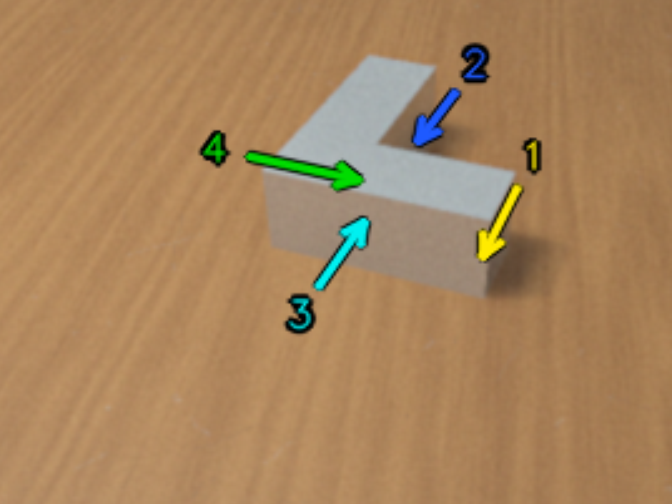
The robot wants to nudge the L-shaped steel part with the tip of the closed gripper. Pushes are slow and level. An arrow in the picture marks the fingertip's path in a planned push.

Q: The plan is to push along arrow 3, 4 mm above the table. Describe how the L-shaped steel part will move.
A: It slides along with almost no turn.
